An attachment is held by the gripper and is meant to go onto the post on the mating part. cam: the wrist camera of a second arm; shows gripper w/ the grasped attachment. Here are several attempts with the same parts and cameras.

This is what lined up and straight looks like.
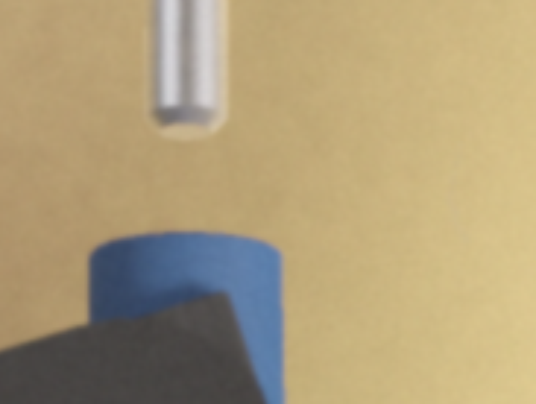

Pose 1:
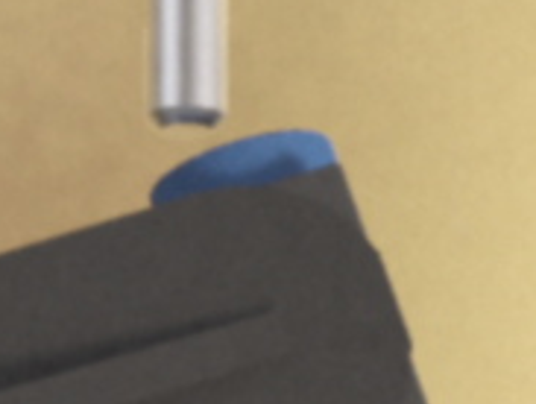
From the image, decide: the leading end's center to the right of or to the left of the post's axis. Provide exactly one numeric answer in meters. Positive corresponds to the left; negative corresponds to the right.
-0.0042
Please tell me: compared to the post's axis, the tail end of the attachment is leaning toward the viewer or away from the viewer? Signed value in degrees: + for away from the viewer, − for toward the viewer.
-2
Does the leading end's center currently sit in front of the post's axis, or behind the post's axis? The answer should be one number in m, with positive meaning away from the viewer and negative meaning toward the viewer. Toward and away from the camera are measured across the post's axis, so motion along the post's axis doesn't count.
-0.0002
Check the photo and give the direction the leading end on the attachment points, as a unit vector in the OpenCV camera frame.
[-0.28, -0.89, 0.37]

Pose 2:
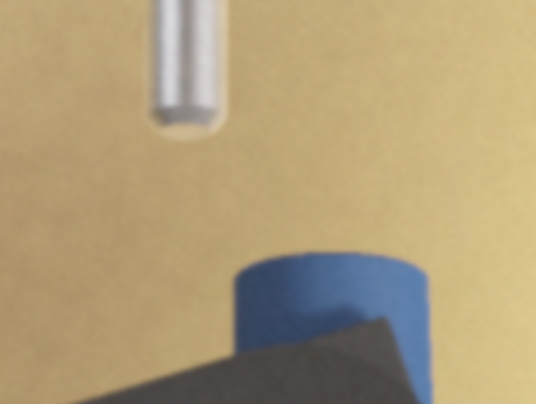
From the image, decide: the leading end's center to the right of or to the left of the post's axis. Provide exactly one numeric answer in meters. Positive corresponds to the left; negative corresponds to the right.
-0.0111
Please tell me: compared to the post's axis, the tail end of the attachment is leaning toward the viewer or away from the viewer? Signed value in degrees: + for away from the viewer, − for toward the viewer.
-3
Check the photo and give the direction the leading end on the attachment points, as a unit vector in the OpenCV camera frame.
[0.02, -0.92, 0.38]

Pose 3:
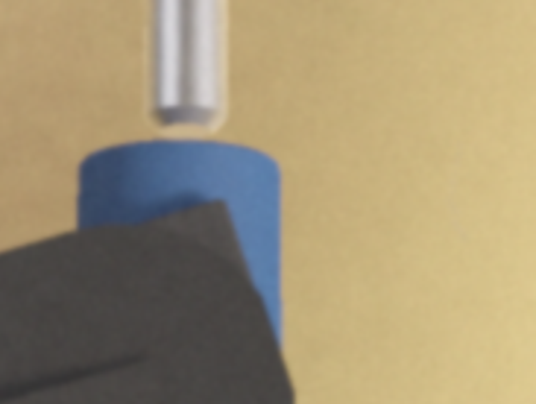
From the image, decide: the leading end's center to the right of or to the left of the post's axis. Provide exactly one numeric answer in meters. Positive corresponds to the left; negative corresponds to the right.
0.0005
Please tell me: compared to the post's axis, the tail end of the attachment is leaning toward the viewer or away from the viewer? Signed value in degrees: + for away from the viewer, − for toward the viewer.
1
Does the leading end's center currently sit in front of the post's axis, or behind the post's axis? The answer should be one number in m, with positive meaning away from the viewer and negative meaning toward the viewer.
-0.0081
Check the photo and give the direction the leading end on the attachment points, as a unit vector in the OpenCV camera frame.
[0.01, -0.95, 0.32]

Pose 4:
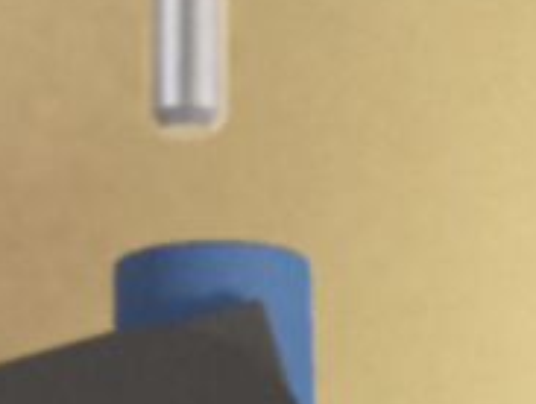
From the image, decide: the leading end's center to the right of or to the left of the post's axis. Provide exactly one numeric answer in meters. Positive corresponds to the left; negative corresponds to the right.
-0.0020
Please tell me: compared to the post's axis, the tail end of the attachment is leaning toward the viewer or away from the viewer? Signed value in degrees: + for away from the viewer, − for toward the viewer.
0
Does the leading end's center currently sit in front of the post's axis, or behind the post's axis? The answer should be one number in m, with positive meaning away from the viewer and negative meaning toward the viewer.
-0.0024
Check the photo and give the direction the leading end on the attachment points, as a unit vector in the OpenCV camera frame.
[0.00, -0.94, 0.34]

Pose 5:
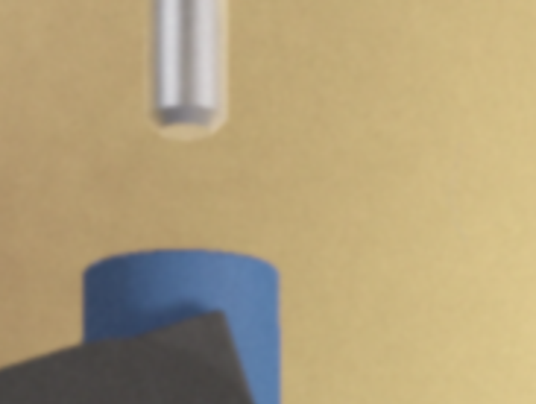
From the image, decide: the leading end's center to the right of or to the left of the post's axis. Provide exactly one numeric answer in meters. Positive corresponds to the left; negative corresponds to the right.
0.0003
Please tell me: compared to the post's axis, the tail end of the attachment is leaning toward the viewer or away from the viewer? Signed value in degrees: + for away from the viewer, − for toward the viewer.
0
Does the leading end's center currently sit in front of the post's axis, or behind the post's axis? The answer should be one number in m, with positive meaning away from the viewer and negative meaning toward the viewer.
-0.0017
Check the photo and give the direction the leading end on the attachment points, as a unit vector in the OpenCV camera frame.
[0.00, -0.94, 0.33]
